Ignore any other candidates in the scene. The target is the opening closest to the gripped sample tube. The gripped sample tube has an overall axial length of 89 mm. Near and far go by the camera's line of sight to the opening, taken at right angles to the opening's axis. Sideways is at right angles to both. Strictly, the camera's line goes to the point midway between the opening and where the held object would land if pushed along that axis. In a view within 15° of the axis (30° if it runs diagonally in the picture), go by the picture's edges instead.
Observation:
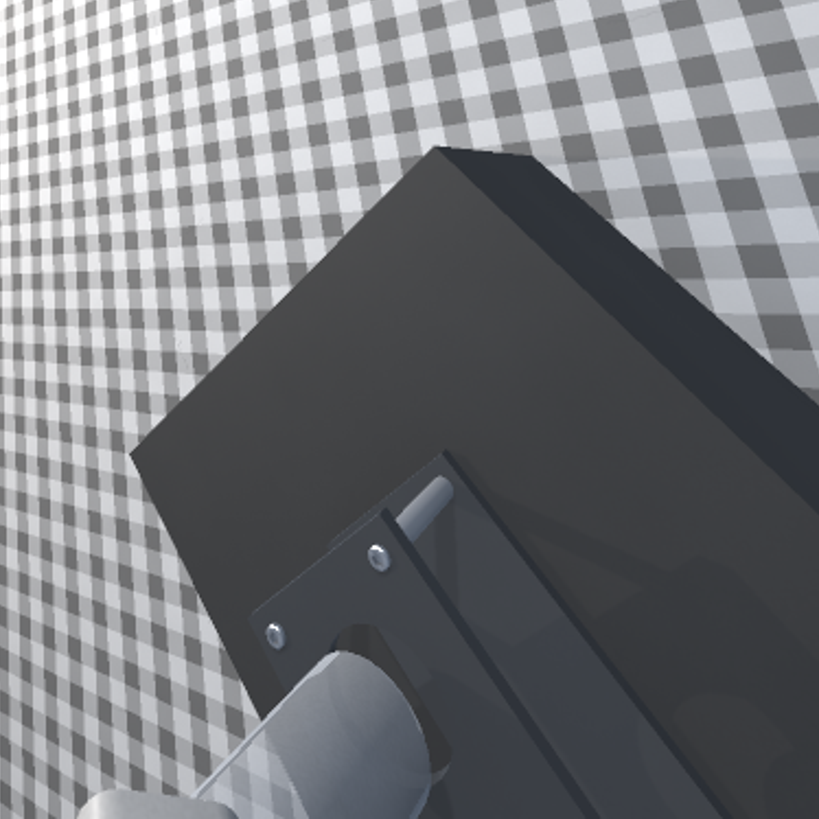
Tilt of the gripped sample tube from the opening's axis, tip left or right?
right
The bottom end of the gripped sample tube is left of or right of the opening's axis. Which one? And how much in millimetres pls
0 mm
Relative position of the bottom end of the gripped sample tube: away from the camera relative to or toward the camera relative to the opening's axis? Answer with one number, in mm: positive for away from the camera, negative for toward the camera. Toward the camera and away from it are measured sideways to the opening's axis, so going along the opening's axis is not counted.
0
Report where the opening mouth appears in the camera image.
(385, 702)
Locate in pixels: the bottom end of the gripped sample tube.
(368, 728)
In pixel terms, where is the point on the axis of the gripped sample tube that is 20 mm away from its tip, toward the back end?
(315, 800)
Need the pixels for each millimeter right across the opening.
7.0
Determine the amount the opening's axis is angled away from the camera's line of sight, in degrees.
39 degrees
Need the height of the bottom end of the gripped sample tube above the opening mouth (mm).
9 mm
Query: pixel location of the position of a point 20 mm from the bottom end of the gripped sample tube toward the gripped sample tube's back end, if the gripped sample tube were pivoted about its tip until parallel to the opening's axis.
(319, 804)
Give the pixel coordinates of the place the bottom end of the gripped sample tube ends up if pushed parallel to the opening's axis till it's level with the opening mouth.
(387, 700)
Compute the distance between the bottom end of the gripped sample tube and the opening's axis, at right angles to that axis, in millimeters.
0 mm
